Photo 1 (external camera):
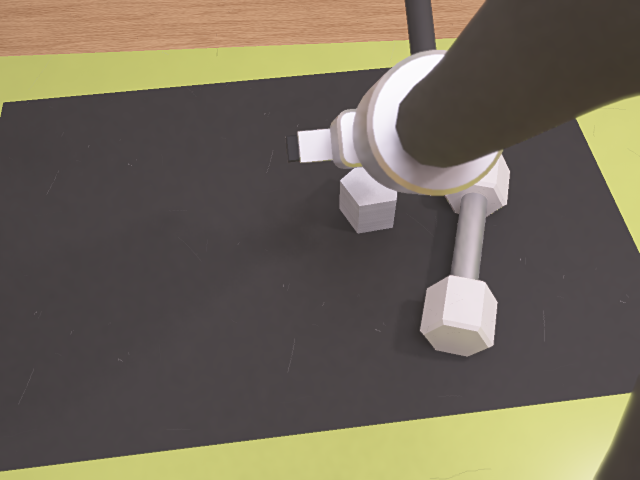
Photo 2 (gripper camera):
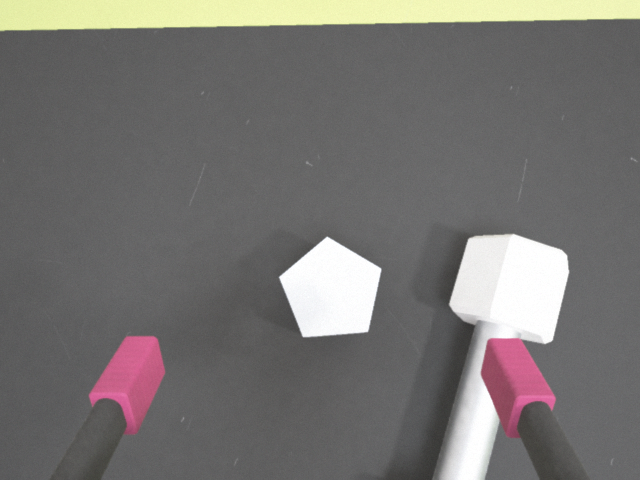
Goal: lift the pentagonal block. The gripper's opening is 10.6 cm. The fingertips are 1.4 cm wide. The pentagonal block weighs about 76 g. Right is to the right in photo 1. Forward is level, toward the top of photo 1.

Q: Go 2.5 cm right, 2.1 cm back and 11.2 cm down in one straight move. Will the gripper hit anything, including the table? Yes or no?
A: Yes
